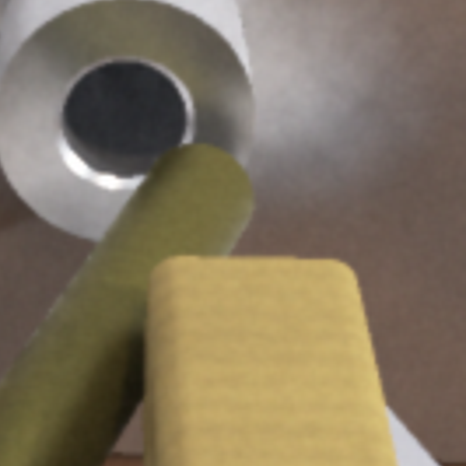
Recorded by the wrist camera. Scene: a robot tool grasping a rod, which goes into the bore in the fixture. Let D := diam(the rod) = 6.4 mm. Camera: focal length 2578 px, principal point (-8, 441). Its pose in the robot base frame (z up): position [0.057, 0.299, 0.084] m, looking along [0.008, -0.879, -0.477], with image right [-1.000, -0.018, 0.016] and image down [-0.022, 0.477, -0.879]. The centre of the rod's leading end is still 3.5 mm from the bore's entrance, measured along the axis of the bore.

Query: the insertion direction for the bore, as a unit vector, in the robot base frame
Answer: [-0.01, -1.00, 0.00]

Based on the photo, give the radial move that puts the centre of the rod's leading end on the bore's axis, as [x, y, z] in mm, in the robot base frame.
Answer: [4.3, 0.0, 2.9]

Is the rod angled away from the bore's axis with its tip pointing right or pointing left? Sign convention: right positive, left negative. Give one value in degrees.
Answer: +17

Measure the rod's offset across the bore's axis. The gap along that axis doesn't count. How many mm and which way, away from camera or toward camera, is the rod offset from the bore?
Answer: 3.4 mm away from the camera.

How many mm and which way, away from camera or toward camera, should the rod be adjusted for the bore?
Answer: 3.4 mm toward the camera.
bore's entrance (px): (124, 123)
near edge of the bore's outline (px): (119, 63)
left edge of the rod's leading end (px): (146, 193)
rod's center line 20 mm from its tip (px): (99, 349)
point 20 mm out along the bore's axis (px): (131, 267)
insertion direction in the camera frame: [0.03, -0.48, 0.88]
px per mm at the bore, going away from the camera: 16.3
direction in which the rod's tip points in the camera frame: [0.32, -0.47, 0.82]
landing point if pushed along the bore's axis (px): (197, 171)
